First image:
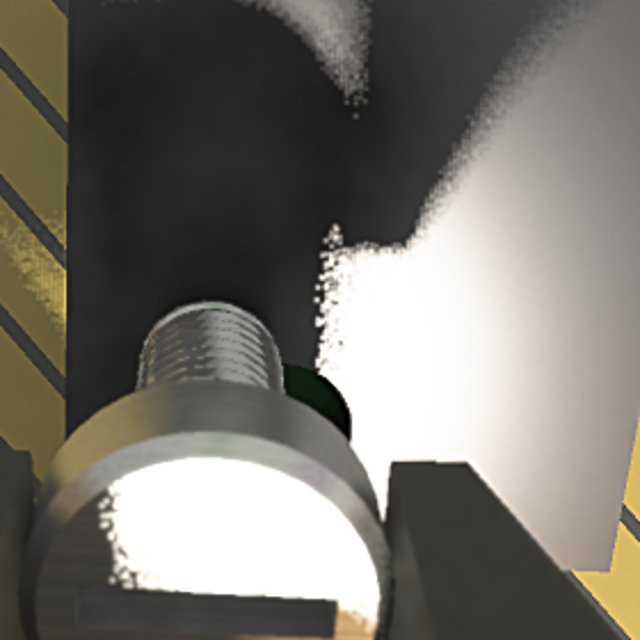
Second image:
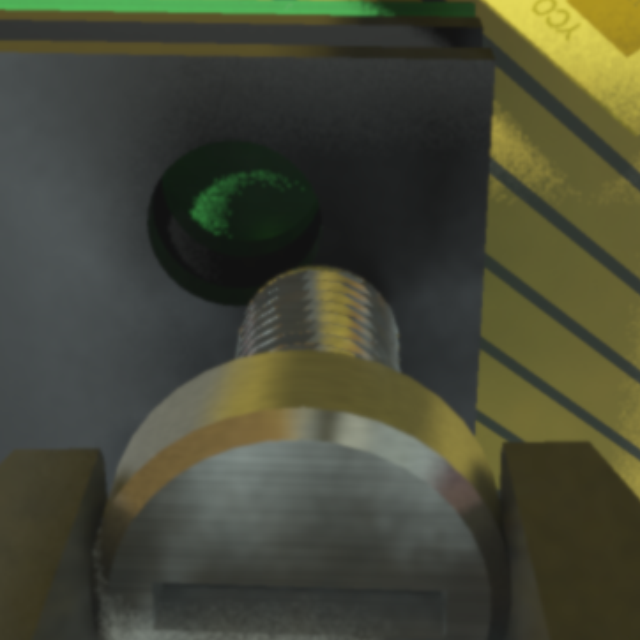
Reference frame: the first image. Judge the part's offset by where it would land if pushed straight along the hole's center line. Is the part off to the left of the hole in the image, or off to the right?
It's off to the left.
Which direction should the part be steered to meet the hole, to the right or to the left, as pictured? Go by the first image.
It should be steered to the right.
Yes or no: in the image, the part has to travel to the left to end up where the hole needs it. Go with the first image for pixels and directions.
No
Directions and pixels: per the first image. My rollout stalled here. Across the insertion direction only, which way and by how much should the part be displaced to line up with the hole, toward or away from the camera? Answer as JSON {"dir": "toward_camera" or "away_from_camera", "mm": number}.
{"dir": "away_from_camera", "mm": 10.5}
